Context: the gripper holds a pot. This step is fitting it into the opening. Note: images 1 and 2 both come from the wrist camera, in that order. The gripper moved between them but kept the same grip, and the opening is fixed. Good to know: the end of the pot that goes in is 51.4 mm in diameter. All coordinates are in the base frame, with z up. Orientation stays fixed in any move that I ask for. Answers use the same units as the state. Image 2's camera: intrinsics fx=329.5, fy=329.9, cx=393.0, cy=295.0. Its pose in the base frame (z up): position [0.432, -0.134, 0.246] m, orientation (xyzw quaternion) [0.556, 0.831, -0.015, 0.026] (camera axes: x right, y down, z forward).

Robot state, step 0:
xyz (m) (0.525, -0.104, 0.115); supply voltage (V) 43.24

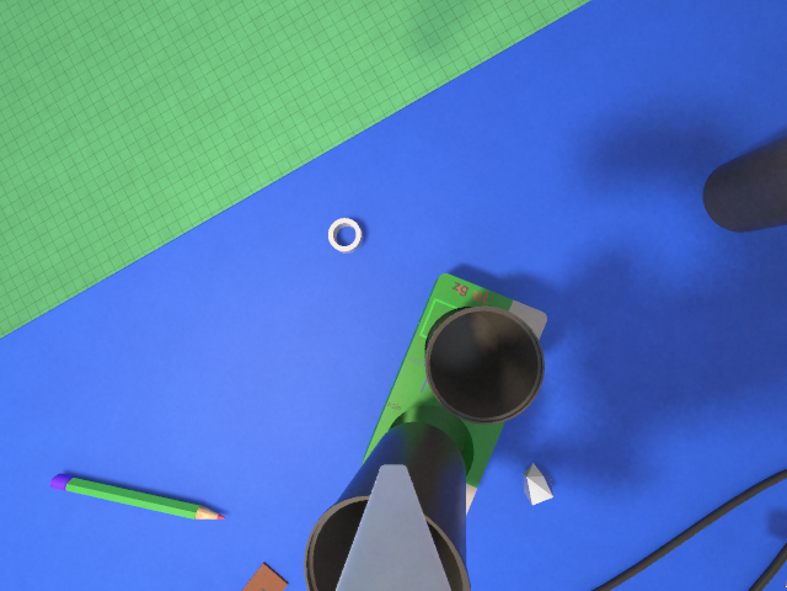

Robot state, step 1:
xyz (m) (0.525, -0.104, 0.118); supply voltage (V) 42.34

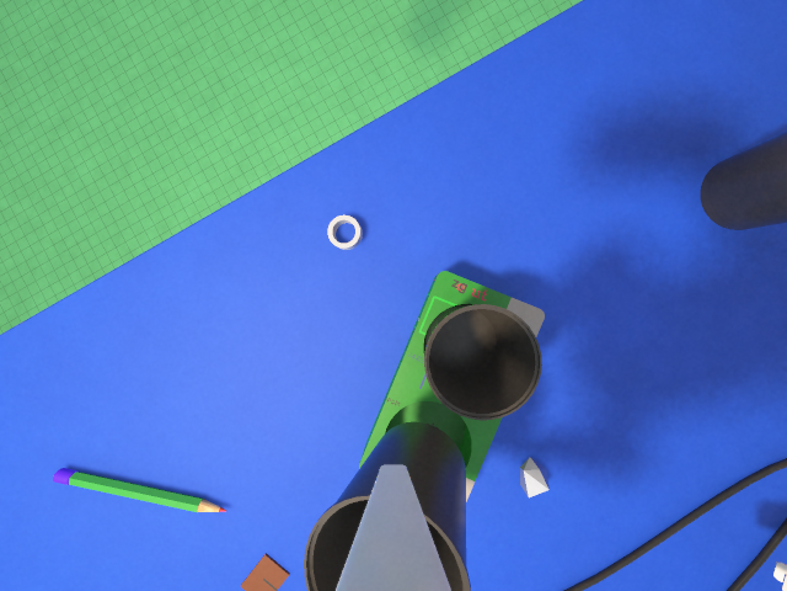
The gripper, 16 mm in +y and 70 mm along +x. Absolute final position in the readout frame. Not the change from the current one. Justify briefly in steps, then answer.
Now at (0.525, -0.104, 0.118)
Move by (0.070, 0.016, 0.000)
x: 0.525 + 0.070 = 0.595
y: -0.104 + 0.016 = -0.088
z: 0.118 + 0.000 = 0.118
Answer: (0.595, -0.088, 0.118)
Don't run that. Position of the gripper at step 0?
(0.525, -0.104, 0.115)
